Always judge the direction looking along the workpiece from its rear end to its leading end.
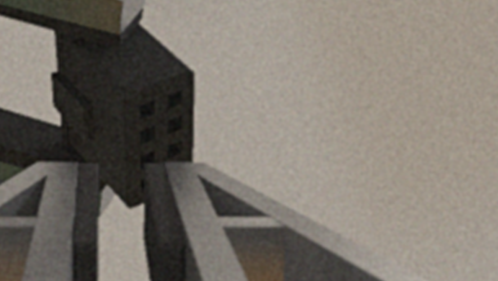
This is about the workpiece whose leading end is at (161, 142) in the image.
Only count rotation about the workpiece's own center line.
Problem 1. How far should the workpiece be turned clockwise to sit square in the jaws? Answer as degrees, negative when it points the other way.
-8
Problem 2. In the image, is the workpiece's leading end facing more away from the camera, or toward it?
Toward
